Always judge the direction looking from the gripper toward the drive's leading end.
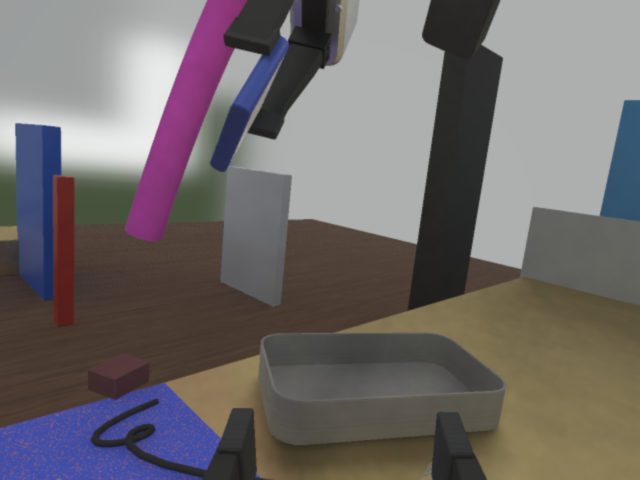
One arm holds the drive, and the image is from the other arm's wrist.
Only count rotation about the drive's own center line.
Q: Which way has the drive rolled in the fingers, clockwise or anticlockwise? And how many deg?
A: 22 degrees anticlockwise
